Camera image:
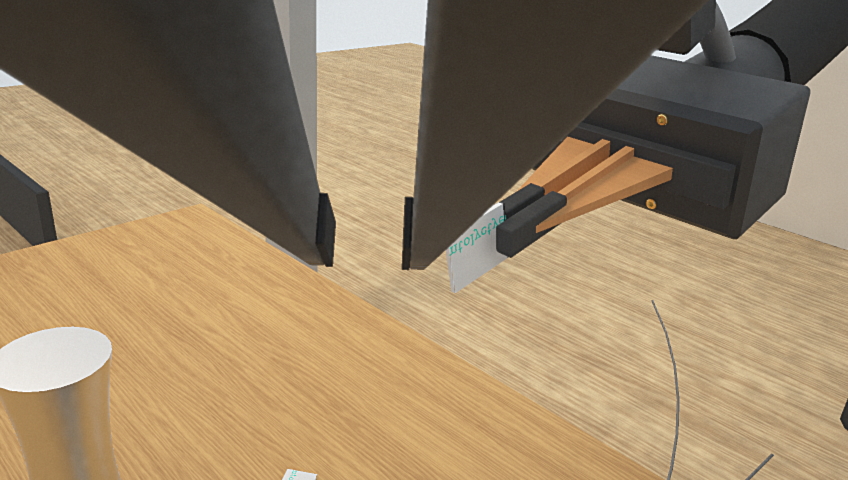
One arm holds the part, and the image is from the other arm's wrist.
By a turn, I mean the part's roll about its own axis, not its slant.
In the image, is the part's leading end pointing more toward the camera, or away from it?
Toward
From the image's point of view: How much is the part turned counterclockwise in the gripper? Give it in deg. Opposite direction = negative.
+6
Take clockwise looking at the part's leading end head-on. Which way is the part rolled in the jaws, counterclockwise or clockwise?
Counterclockwise
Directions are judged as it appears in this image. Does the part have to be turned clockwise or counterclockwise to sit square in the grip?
Clockwise
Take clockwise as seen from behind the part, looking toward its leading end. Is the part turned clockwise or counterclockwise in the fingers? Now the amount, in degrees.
6 degrees clockwise
